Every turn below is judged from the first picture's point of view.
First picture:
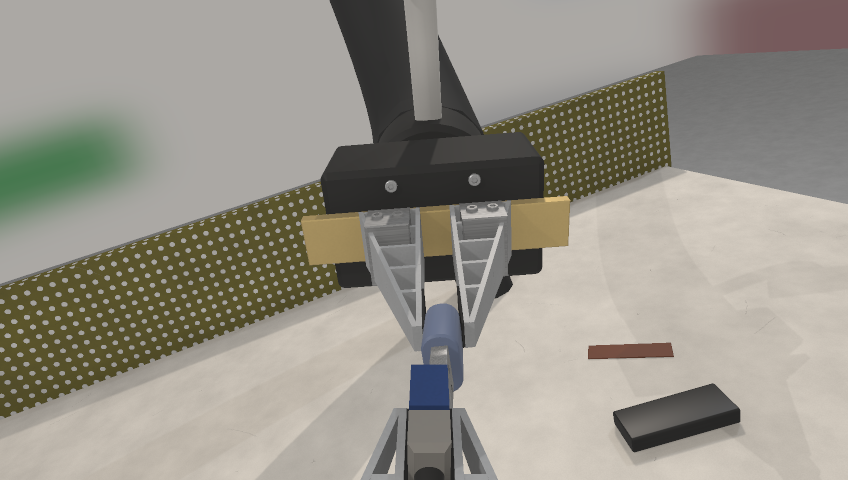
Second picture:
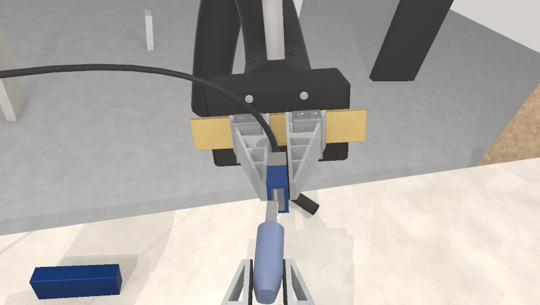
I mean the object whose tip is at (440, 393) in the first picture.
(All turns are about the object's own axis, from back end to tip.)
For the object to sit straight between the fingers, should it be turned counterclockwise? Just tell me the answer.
no
